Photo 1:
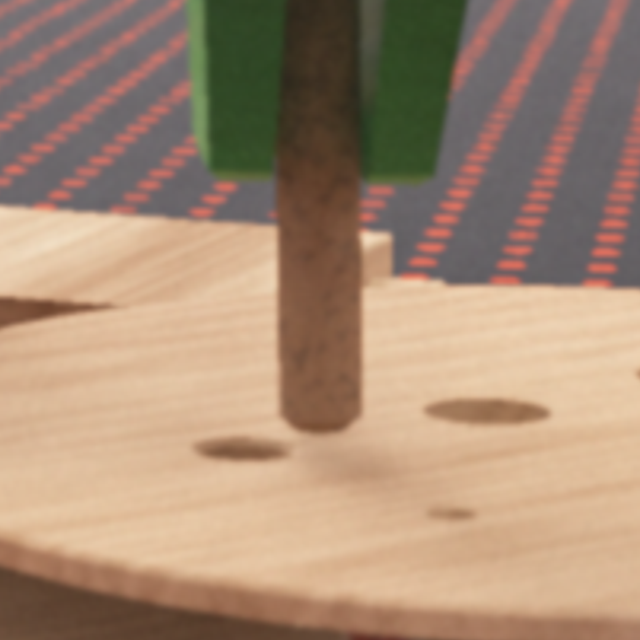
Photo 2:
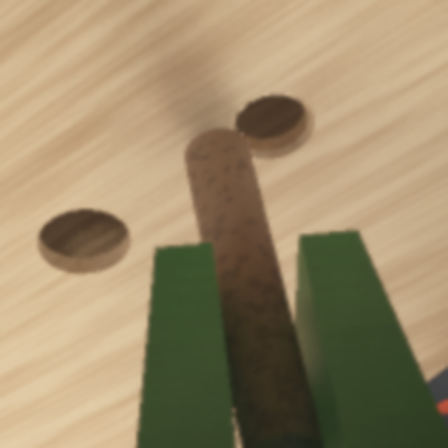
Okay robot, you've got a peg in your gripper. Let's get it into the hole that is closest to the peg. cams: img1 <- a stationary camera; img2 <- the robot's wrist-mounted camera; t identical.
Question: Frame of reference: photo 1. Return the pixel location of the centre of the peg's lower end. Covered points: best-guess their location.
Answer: (320, 427)
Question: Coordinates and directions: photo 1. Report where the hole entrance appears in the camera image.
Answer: (244, 449)
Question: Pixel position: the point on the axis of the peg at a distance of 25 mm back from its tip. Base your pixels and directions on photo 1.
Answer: (317, 61)
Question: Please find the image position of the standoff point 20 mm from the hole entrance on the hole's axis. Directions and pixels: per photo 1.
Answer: (251, 157)
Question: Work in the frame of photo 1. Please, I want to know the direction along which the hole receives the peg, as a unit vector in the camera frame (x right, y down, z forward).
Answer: [0.02, 0.97, 0.25]
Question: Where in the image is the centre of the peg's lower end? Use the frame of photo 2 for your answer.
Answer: (215, 146)
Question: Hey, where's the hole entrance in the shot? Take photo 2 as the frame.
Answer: (271, 127)
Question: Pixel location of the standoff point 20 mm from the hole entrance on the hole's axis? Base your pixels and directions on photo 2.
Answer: (308, 301)
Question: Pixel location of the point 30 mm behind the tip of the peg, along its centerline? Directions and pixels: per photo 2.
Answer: (277, 424)
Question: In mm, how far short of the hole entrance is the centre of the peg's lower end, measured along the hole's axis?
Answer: 1.5 mm
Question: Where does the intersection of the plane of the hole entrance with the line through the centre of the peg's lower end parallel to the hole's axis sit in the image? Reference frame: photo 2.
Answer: (213, 135)
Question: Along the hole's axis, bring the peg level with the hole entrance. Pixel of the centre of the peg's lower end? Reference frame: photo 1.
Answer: (320, 448)
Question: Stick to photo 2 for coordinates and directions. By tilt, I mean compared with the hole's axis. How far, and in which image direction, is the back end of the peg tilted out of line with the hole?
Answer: 2° to the right
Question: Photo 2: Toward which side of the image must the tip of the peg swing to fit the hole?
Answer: Right
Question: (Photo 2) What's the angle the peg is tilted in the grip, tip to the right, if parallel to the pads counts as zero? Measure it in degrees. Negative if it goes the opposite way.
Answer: -4
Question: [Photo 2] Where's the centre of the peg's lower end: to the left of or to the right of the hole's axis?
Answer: left
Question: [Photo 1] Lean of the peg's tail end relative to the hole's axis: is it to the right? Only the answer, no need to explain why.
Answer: no
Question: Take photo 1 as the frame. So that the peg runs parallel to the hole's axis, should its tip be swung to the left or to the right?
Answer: left
